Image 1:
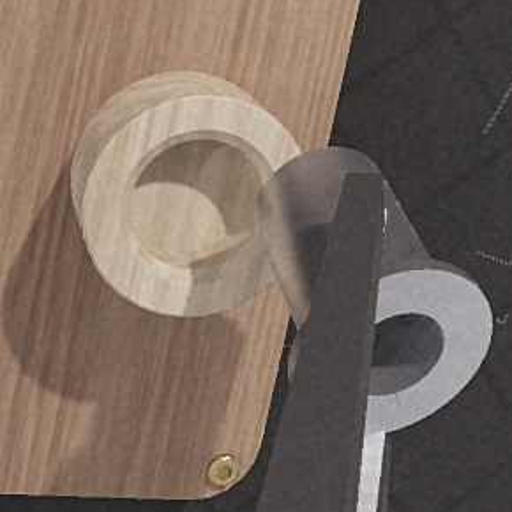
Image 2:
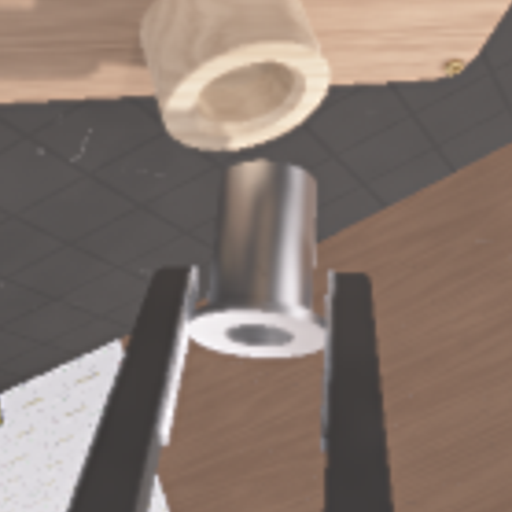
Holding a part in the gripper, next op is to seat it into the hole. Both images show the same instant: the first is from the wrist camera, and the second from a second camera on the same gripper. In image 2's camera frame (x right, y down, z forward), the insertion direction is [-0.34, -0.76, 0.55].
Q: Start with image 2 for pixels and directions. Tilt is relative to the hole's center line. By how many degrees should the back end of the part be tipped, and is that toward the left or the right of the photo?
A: 21°, toward the right.
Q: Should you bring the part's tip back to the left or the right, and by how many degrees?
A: The left, 21°
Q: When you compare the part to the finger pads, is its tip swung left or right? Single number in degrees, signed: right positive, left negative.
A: 0
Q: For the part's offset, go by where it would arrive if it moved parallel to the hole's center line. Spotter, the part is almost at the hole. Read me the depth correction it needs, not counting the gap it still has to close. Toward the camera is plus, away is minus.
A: +14.6 mm
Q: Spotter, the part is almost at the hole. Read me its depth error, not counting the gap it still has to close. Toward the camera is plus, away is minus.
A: -14.6 mm
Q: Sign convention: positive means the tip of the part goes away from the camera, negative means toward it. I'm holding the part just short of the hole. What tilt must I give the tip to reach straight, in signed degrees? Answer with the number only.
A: -2
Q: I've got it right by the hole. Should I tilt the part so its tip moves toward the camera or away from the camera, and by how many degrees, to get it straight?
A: Tip toward the camera, 2°
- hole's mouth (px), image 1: [200, 207]
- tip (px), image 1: [320, 203]
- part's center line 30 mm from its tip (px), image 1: [393, 351]
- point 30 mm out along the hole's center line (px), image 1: [244, 275]
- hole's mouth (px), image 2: [248, 100]
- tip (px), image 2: [268, 185]
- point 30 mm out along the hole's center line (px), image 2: [299, 241]
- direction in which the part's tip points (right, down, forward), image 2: [0.02, -0.81, 0.59]
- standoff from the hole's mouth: 10.2 mm
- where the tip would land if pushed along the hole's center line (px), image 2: [253, 142]
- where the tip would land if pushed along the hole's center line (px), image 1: [301, 185]
